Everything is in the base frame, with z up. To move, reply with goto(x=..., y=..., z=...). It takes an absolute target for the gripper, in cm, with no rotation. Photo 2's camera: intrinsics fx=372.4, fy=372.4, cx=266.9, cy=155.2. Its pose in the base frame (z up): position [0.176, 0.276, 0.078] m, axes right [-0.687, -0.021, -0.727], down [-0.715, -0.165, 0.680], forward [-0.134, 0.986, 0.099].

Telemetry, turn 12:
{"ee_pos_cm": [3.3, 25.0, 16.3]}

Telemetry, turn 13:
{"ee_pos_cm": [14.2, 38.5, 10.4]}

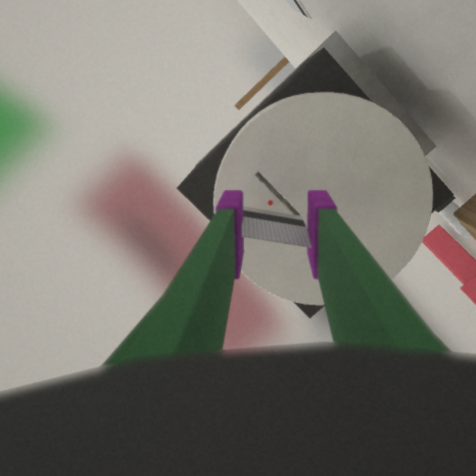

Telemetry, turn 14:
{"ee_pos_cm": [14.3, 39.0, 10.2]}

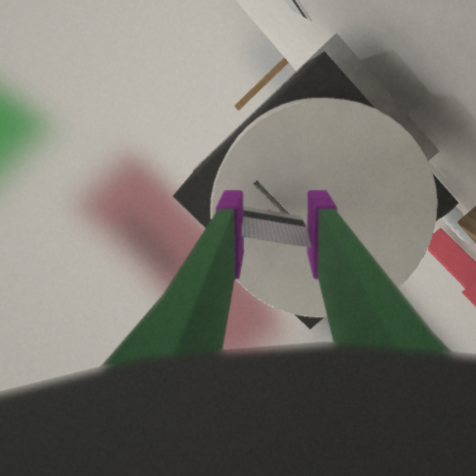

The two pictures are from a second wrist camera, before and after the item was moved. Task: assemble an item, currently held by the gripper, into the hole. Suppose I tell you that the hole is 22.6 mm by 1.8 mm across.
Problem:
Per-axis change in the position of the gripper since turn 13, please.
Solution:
[0.1, 0.5, -0.2]
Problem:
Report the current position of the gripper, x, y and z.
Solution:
[14.3, 39.0, 10.2]
